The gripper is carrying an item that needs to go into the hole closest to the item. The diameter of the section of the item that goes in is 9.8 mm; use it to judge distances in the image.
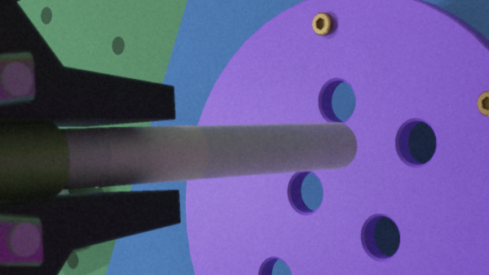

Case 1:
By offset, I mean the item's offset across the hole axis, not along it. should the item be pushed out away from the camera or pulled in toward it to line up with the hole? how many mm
pulled in toward the camera, 1 mm
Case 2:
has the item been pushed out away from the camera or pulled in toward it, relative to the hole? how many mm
pushed out away from the camera, 1 mm
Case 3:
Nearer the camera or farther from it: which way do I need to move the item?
Nearer the camera.
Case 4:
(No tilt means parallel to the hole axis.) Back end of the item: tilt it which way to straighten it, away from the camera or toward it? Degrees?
Toward the camera, 7°
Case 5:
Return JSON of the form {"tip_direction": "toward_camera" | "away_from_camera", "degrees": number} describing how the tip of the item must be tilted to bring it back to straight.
{"tip_direction": "away_from_camera", "degrees": 7}
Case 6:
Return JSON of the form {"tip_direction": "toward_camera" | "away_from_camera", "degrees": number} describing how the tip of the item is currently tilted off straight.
{"tip_direction": "toward_camera", "degrees": 7}
